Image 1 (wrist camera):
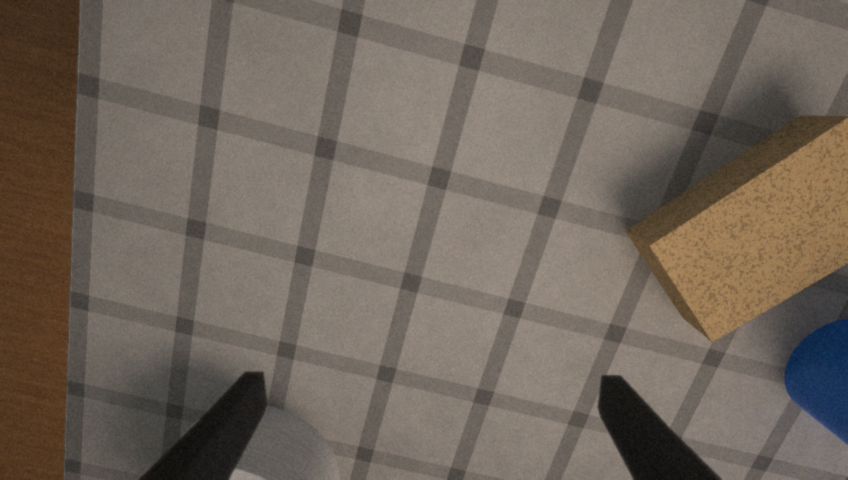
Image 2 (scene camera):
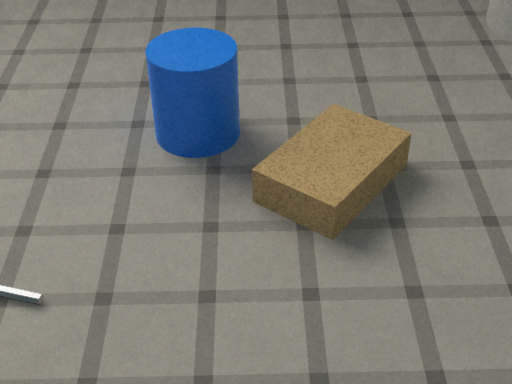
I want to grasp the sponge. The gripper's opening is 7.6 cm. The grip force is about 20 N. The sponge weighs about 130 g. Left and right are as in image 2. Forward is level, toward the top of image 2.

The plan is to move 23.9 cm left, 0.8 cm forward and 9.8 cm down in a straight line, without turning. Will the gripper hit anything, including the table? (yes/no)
yes
